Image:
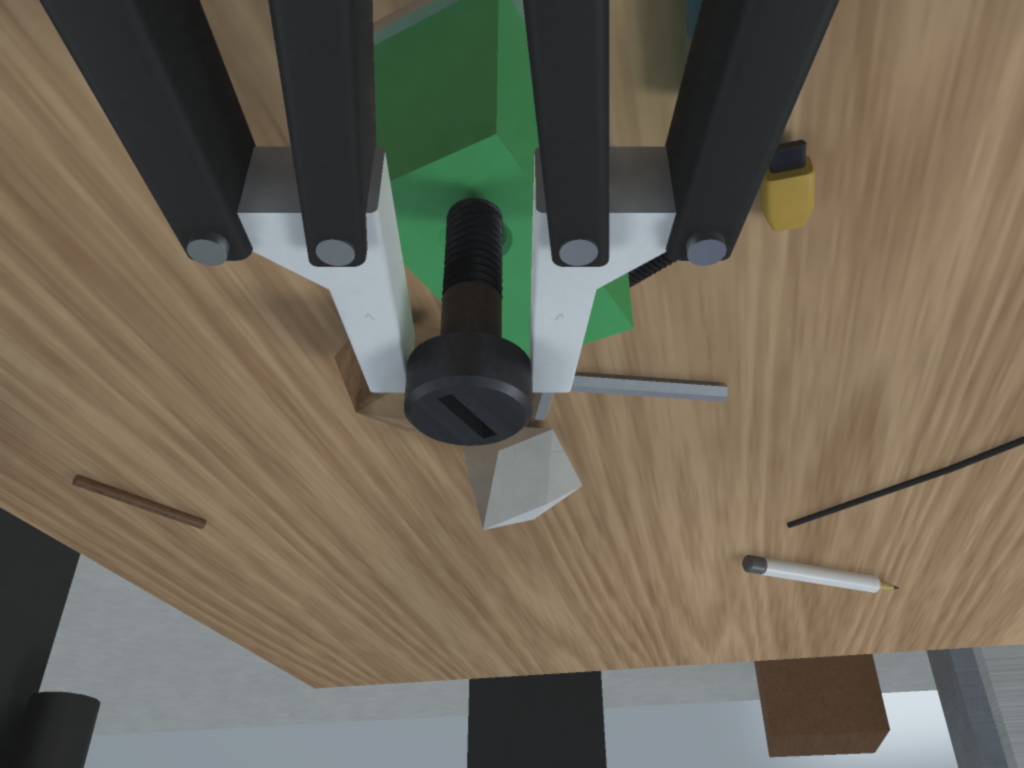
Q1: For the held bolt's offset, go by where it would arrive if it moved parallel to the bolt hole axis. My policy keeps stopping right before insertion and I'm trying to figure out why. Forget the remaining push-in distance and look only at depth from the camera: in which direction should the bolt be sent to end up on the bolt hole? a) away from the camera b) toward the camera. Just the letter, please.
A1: a
